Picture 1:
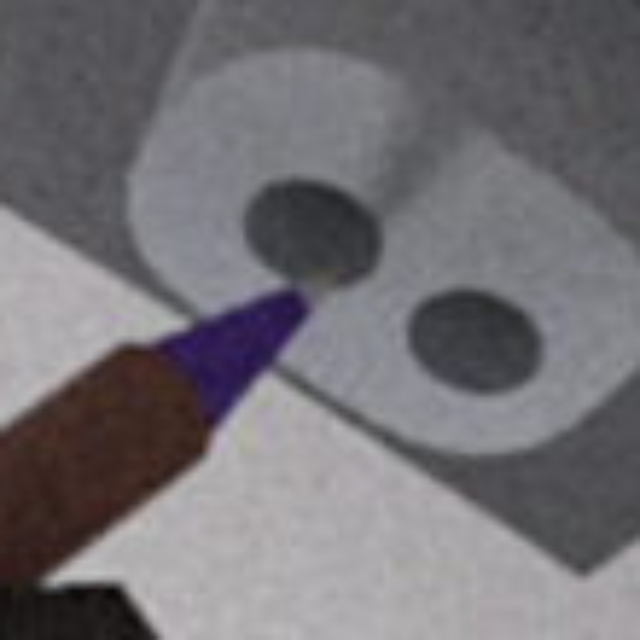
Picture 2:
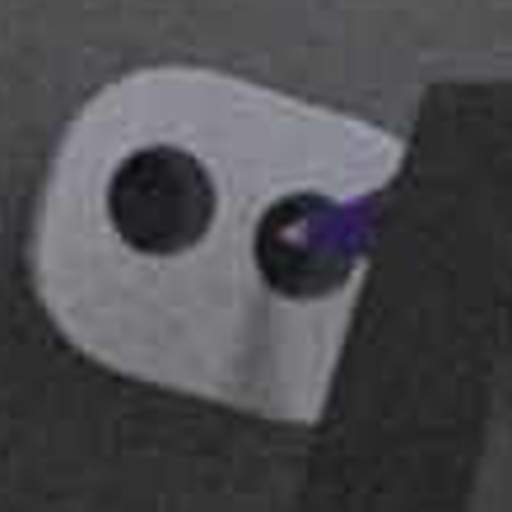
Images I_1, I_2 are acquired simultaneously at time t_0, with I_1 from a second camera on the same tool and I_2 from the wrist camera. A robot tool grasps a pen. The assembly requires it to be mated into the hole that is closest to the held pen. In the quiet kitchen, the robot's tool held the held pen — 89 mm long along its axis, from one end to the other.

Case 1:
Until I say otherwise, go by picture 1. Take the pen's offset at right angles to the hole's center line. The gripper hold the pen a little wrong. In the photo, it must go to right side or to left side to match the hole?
Left side
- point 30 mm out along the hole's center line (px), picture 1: [217, 519]
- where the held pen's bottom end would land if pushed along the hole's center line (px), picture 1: [340, 258]
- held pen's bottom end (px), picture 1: [335, 273]
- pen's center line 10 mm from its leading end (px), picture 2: [347, 228]
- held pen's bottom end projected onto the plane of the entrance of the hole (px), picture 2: [281, 235]
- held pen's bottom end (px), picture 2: [284, 235]
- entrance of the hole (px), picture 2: [306, 246]
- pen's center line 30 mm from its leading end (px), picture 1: [64, 473]
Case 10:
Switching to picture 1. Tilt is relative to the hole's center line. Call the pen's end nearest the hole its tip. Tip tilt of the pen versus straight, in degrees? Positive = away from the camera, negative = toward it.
-3.3°
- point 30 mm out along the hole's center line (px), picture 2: [373, 252]
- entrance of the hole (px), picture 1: [312, 235]
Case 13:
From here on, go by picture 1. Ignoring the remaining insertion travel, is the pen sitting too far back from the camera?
Yes.
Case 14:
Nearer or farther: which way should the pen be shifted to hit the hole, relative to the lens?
Nearer
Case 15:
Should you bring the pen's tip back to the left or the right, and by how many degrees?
The left, 27.8°
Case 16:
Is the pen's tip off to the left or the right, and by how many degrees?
The right, 27.8°
